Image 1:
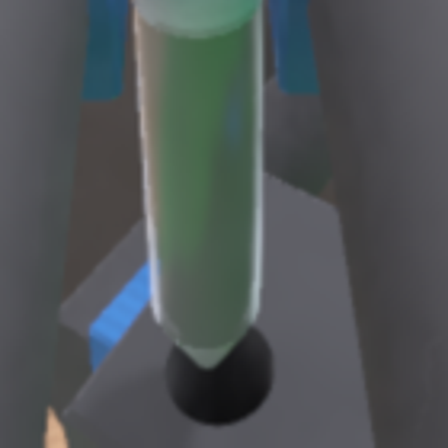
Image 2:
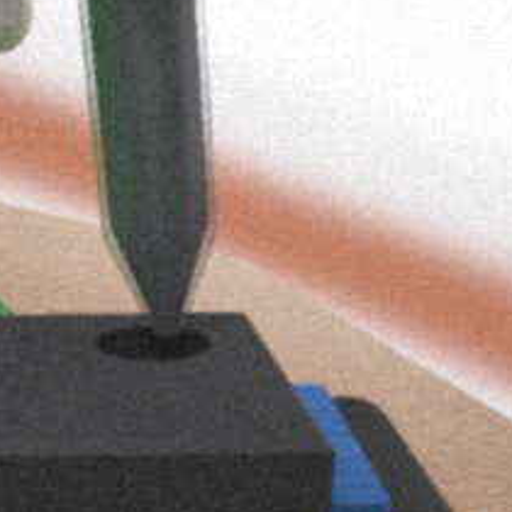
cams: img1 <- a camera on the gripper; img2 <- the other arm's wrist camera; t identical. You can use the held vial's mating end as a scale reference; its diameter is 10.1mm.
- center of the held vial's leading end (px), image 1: (207, 354)
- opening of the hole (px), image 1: (219, 368)
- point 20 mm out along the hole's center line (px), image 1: (200, 219)
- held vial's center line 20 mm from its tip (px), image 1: (203, 215)
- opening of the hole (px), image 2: (152, 342)
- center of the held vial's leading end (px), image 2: (168, 332)
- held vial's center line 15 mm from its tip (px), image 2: (154, 163)
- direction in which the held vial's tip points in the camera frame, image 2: [0.11, 0.93, 0.34]
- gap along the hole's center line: 0.9 mm
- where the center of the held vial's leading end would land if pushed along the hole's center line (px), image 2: (168, 342)
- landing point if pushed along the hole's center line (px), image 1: (208, 360)
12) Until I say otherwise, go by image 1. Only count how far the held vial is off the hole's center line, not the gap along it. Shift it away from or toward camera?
Toward
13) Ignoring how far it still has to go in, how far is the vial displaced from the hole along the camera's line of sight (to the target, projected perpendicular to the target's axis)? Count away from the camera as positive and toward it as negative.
+1.0 mm
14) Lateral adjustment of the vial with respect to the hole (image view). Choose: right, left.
Right
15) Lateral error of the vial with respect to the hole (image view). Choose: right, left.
Left
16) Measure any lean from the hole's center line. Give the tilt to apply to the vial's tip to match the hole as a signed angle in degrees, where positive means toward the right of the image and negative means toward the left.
+4°
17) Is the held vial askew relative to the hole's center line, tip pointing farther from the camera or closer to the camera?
farther
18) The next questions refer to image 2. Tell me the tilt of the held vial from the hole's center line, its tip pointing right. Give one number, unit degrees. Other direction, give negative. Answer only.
5
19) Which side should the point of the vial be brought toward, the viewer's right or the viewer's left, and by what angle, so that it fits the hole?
The viewer's left, 5°
